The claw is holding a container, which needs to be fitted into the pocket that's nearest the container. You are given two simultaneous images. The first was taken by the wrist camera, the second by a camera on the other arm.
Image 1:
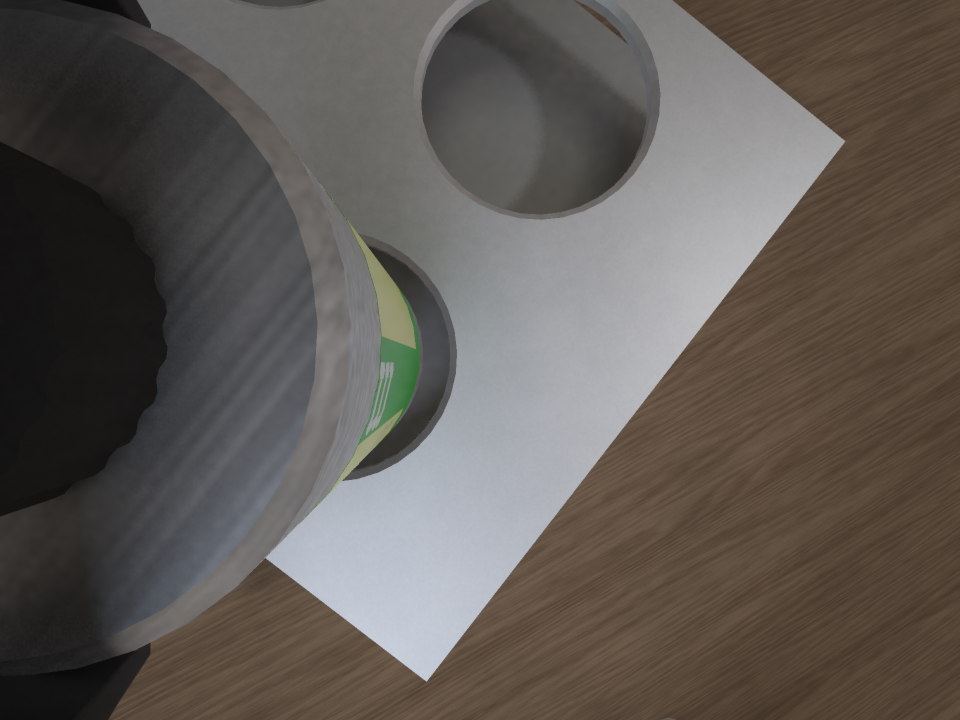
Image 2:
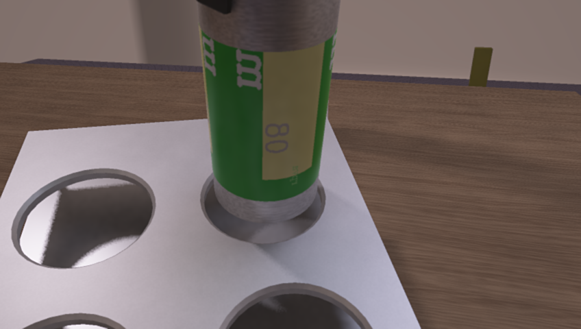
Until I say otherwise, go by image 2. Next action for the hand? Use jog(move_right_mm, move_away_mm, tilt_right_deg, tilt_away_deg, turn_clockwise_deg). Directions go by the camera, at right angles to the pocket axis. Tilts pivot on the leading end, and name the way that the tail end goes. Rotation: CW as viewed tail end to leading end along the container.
jog(-1.2, 1.2, 0, 0, 0)
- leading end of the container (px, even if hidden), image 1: (318, 355)
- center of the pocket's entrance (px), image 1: (331, 355)
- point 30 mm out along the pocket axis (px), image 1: (301, 354)
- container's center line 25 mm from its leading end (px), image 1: (291, 353)
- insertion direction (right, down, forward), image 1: [-0.04, 0.00, 1.00]
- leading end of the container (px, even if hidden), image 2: (266, 187)
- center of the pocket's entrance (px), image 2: (263, 194)
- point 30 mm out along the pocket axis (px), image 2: (264, 148)
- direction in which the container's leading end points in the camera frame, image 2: [-0.05, 0.75, 0.66]
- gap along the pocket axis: 0.0062 m
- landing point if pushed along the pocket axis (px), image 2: (265, 196)
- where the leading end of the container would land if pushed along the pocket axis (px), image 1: (324, 355)
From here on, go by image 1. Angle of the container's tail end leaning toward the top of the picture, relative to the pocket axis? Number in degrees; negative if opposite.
0.2
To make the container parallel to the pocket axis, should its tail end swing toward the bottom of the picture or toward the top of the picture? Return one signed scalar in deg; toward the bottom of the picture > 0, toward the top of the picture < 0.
0.2
